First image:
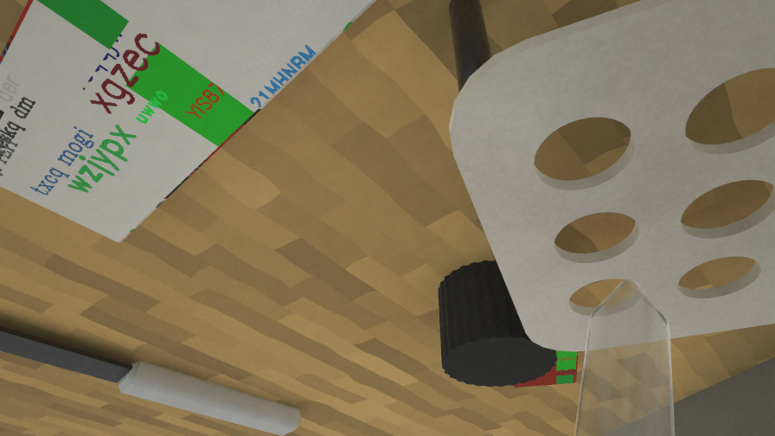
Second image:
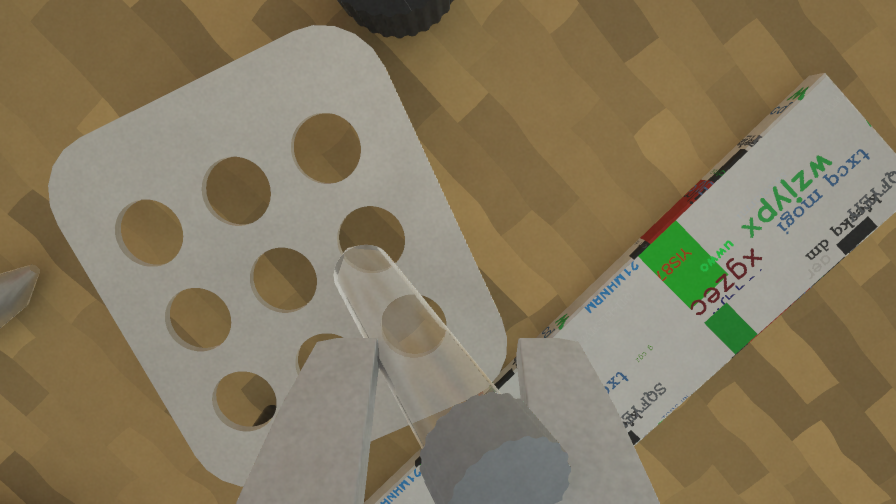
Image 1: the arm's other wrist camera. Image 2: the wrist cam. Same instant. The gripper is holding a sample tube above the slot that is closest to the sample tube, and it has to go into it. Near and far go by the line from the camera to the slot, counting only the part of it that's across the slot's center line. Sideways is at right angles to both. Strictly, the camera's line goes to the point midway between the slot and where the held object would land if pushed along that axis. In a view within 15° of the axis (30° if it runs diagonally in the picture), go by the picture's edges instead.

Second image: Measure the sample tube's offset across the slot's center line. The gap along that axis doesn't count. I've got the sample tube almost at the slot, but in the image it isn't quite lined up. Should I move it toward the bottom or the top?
top

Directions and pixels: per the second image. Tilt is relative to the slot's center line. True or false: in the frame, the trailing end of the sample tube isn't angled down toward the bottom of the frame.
False

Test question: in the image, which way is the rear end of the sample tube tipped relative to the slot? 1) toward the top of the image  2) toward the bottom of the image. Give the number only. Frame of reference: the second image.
2

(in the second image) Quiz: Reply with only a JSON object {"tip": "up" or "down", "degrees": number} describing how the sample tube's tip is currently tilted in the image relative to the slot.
{"tip": "up", "degrees": 11}

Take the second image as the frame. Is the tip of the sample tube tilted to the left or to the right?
The tip is tilted to the left.

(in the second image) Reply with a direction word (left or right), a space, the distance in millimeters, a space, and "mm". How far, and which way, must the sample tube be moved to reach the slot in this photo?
right 2.3 mm

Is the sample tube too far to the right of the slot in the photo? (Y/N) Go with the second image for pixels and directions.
N
